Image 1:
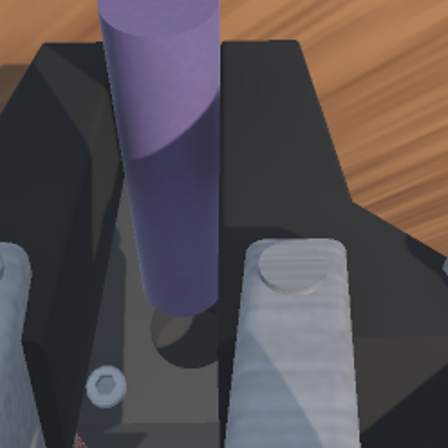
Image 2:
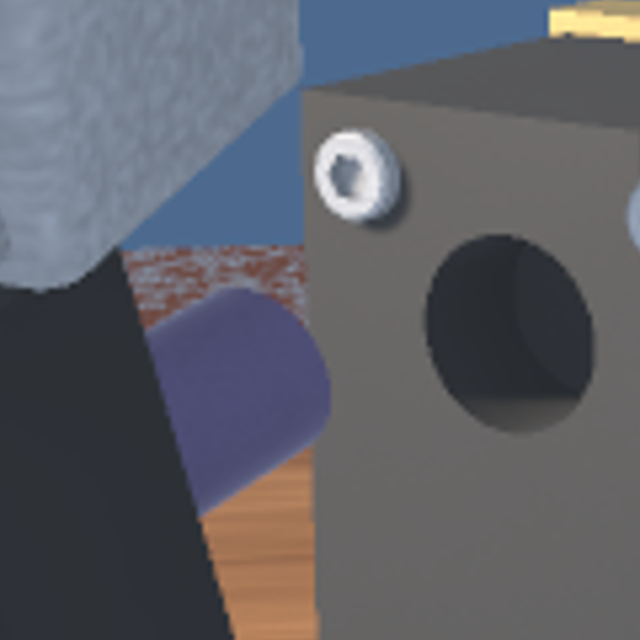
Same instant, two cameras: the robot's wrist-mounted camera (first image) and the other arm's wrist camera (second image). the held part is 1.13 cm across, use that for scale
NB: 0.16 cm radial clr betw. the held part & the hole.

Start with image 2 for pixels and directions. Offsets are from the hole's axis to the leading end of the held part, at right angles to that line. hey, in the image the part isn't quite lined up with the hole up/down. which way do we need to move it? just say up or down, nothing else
down

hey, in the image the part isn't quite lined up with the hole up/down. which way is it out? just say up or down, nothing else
up

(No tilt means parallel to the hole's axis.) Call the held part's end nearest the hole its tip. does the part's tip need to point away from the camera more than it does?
yes

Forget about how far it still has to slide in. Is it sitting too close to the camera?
Yes

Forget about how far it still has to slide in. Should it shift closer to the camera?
No

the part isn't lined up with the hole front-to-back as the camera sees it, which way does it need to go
back, away from the camera

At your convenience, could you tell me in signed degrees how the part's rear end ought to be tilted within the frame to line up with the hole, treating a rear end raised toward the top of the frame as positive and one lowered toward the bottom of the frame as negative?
+8.5°

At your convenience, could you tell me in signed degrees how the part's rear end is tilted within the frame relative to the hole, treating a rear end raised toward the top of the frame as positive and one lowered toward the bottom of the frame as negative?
-8.5°

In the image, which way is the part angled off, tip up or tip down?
Tip up
